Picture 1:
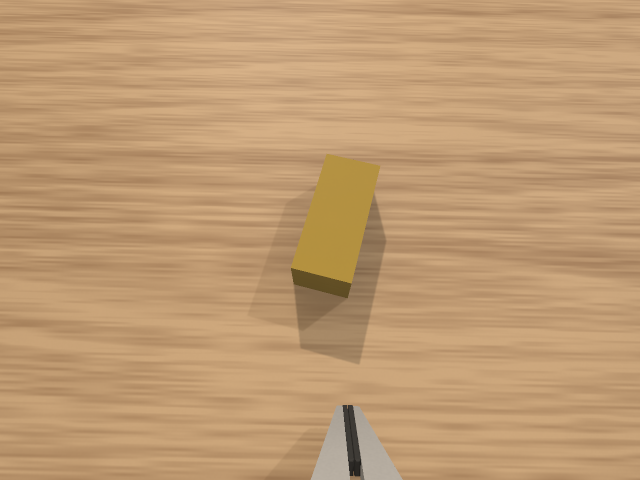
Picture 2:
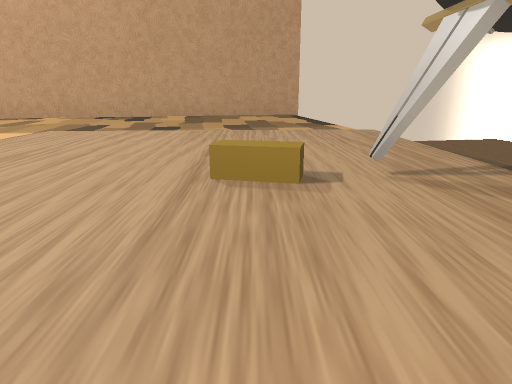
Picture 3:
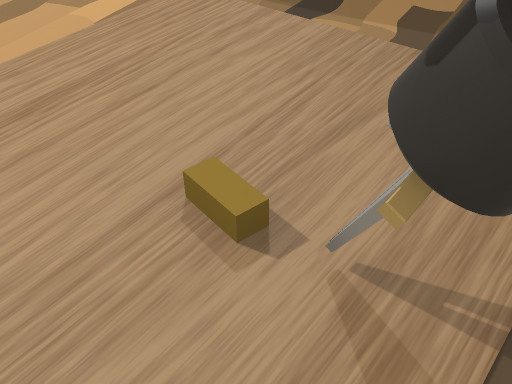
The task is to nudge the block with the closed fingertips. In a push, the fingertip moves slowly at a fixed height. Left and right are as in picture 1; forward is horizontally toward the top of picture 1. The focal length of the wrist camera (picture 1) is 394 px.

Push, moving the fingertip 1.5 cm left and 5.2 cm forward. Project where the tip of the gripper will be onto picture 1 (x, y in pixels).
(303, 262)

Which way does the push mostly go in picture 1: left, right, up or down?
up

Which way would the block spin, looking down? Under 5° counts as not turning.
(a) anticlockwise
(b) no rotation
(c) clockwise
c
